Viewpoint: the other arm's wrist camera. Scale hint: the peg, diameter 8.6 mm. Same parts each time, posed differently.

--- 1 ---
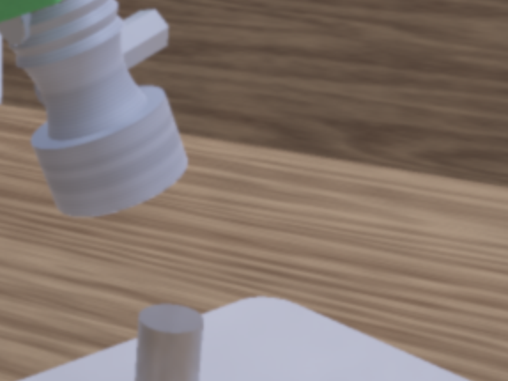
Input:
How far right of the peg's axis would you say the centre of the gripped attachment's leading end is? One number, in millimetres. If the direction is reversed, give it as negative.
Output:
-8

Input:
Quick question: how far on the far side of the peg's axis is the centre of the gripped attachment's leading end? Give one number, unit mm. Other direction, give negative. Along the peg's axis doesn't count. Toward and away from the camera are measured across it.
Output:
10

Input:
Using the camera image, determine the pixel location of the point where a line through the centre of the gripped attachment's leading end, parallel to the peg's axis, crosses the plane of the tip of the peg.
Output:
(117, 282)

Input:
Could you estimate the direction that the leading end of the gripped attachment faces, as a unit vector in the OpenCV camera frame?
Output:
[0.36, 0.86, 0.35]

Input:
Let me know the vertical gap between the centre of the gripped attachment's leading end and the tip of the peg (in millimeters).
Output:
15 mm

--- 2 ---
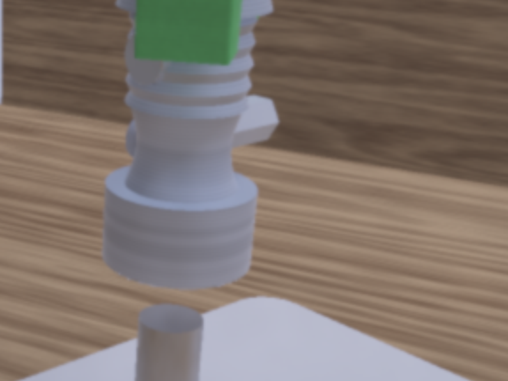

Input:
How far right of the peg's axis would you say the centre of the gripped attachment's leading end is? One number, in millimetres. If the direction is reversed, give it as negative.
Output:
0

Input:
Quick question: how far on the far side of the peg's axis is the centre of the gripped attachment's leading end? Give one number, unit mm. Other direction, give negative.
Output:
0

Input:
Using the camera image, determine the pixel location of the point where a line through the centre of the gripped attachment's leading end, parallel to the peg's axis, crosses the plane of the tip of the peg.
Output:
(171, 318)

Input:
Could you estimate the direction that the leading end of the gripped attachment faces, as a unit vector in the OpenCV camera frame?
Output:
[-0.01, 0.93, 0.36]

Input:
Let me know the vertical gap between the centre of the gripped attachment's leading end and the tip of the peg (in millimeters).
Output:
8 mm

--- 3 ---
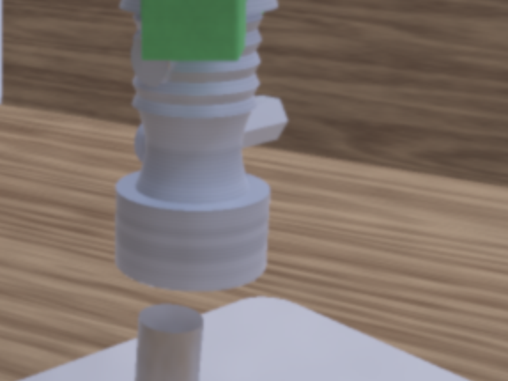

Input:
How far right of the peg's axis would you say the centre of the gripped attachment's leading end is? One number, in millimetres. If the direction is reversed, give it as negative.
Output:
2

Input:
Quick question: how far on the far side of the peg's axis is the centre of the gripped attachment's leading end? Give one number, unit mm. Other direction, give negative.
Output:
-1

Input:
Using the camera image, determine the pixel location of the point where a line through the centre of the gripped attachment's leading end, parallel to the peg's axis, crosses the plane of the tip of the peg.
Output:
(184, 323)

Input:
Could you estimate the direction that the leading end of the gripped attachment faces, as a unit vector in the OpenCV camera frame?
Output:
[0.03, 0.94, 0.33]

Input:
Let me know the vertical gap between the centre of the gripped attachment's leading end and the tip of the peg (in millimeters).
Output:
9 mm

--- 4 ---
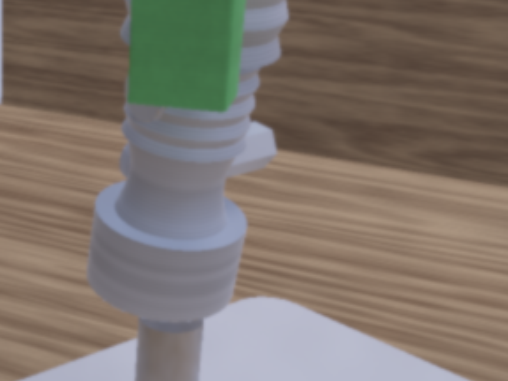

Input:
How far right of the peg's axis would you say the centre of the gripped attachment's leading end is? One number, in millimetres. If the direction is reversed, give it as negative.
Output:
-2

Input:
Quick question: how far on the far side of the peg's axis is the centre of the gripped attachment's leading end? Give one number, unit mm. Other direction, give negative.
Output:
-1

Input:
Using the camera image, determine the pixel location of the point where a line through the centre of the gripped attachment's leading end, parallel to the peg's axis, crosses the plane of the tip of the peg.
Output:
(156, 320)

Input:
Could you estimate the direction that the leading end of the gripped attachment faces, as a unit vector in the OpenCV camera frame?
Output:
[-0.08, 0.87, 0.48]

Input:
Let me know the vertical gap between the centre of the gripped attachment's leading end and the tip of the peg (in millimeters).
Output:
6 mm

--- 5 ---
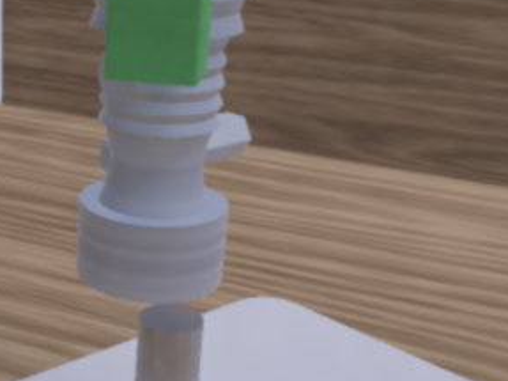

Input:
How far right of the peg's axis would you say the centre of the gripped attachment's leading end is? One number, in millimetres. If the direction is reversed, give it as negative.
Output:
-3

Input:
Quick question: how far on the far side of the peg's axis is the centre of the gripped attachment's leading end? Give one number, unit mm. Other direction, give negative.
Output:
1

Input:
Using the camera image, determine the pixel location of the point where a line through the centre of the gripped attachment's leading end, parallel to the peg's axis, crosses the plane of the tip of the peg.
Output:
(145, 313)

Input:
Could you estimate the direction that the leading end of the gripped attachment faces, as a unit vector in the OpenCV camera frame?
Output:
[-0.02, 0.93, 0.36]

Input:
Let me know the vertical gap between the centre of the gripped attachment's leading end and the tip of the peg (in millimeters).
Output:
6 mm

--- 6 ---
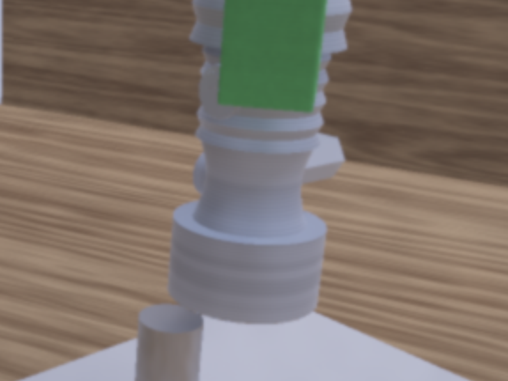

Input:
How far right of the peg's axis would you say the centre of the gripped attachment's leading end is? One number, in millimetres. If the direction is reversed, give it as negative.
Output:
9

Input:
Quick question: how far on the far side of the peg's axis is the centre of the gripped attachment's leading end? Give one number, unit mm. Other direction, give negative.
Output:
0

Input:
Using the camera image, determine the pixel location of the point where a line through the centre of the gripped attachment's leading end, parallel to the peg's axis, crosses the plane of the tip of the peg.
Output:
(238, 325)

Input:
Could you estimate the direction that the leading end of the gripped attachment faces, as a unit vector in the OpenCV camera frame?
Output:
[-0.03, 0.95, 0.31]

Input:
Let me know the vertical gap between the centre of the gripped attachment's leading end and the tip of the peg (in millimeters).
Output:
4 mm

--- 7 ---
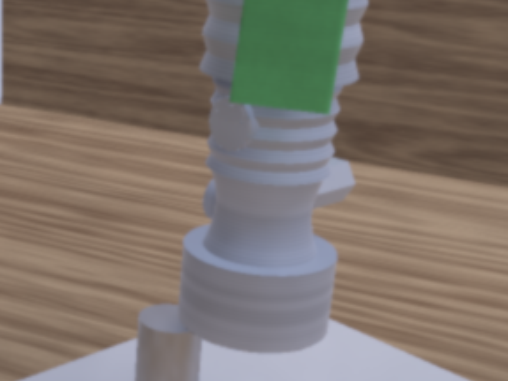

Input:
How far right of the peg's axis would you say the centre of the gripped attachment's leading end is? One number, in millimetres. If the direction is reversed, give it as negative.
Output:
10

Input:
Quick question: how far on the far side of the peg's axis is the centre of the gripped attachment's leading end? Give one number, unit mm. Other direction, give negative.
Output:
-1

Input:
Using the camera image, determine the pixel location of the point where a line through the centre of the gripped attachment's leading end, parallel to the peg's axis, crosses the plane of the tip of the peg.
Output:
(250, 329)

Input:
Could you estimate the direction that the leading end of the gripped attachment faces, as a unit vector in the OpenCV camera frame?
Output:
[-0.02, 0.94, 0.35]

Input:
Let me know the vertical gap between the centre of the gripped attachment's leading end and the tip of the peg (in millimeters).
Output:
1 mm

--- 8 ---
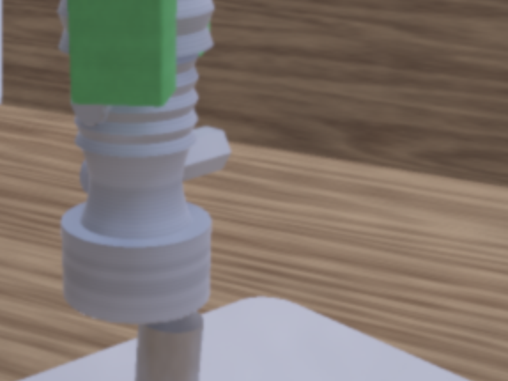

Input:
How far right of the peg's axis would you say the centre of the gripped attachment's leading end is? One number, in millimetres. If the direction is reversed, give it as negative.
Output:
-5

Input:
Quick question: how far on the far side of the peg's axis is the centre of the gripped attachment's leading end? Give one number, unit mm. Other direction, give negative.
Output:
-1

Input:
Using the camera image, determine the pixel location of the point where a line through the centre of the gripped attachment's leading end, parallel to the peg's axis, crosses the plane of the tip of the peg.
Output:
(134, 319)

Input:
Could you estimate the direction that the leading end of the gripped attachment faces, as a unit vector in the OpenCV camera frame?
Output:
[0.04, 0.94, 0.35]

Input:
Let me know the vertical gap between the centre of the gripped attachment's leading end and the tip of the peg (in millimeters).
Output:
4 mm
